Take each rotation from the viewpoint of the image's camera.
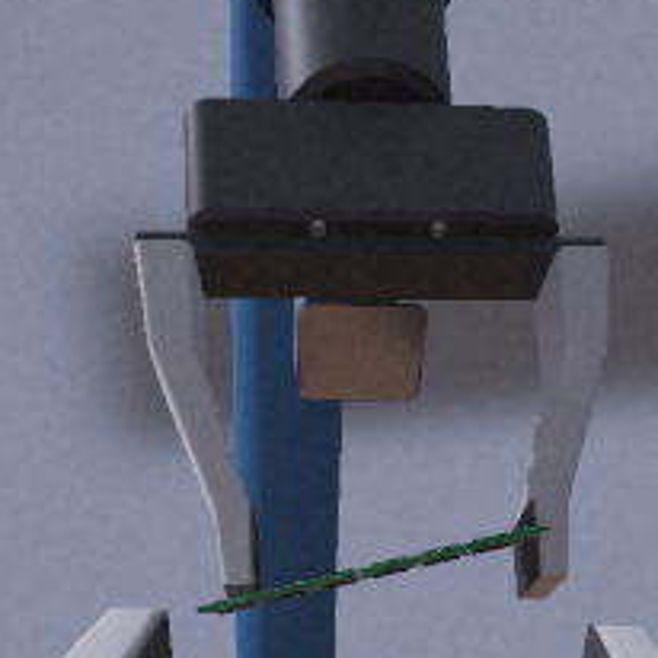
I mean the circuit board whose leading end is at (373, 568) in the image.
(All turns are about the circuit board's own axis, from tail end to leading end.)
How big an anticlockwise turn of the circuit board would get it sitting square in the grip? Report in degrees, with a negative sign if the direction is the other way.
-11
